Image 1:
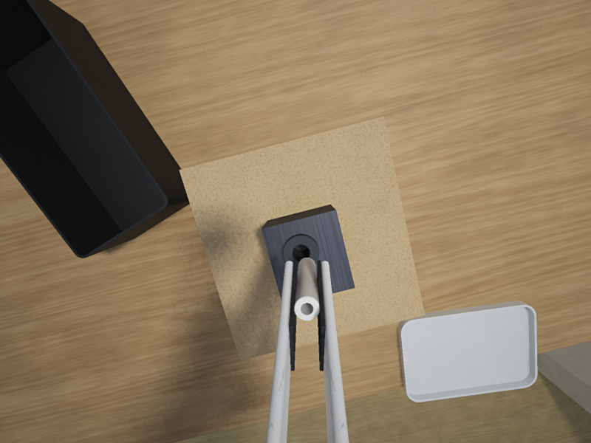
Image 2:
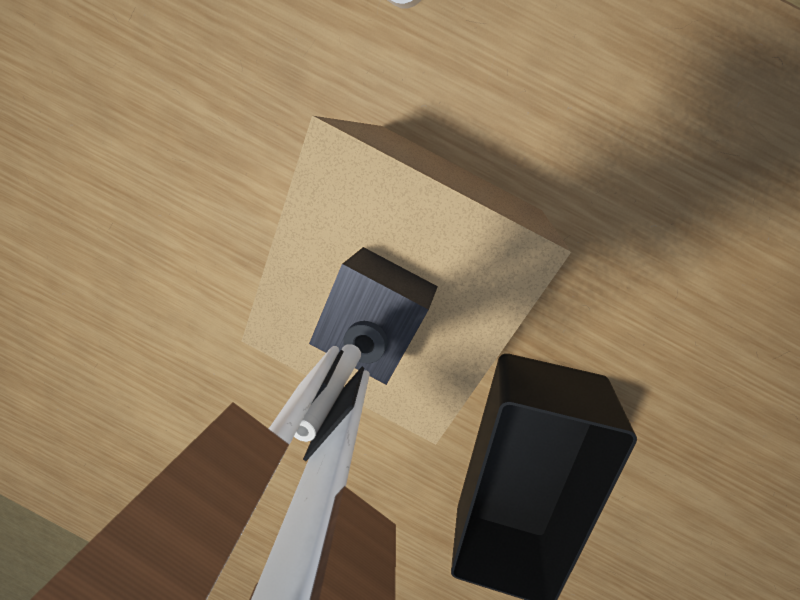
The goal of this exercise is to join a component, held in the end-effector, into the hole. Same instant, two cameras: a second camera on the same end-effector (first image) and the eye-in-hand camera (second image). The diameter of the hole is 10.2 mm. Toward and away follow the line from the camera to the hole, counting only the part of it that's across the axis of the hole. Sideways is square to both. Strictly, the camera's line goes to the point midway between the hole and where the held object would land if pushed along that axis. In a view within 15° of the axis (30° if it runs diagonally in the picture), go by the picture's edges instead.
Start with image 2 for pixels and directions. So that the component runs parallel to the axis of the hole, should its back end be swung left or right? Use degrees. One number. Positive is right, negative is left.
-1
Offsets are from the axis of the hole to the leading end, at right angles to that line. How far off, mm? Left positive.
3 mm
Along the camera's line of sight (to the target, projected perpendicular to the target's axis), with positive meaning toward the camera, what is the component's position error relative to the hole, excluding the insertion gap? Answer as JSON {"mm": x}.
{"mm": 3}
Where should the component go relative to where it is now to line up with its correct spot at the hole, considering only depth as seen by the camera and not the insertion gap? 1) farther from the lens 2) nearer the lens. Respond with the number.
1
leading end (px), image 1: [307, 265]
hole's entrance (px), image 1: [301, 253]
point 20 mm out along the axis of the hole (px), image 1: [301, 264]
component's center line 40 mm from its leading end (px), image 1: [307, 299]
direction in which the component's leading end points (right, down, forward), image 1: [0.01, -0.13, 0.99]
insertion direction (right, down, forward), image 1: [-0.02, -0.14, 0.99]
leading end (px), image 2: [351, 353]
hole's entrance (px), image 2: [363, 344]
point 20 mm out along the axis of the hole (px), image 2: [349, 367]
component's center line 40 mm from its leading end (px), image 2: [312, 414]
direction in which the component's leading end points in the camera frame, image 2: [0.19, -0.38, 0.91]
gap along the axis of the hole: 15 mm
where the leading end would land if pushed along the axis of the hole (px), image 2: [361, 337]
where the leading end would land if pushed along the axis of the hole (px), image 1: [306, 257]
